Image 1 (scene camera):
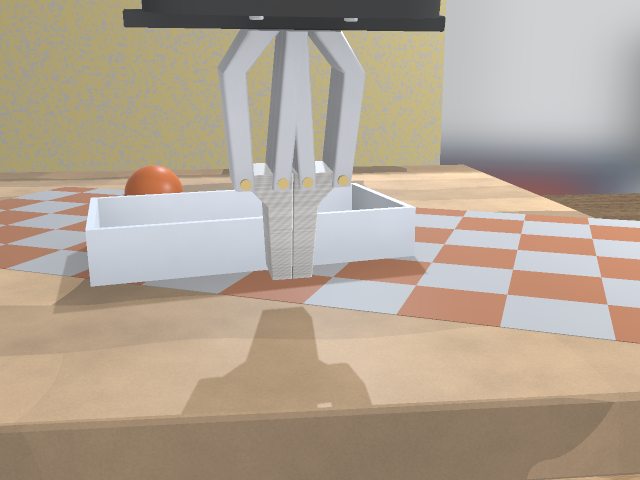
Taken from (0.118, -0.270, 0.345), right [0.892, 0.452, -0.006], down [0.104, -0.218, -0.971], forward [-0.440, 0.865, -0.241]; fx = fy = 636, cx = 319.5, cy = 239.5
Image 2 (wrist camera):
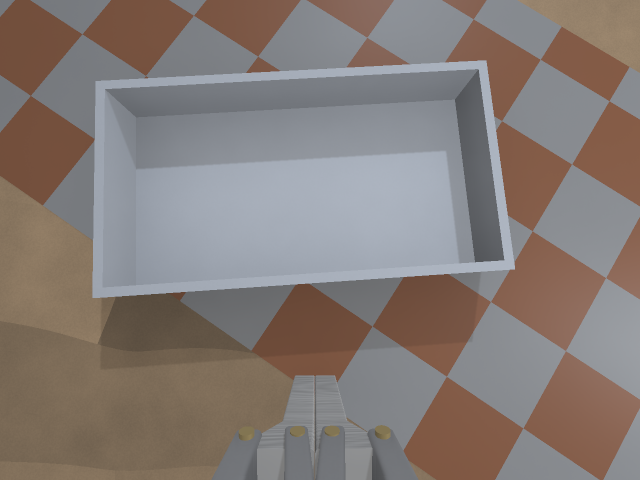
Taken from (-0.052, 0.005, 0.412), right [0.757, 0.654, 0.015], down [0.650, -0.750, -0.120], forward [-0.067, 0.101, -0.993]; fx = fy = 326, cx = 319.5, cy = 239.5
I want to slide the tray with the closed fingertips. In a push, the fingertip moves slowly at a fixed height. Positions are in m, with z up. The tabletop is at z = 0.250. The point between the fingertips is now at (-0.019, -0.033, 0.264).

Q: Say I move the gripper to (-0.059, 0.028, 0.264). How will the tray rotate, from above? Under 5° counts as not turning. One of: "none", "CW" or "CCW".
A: CCW

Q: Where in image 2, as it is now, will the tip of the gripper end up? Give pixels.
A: (335, 228)

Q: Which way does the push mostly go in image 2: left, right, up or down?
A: up

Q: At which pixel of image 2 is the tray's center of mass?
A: (301, 185)

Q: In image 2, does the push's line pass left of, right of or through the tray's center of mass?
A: Right of it
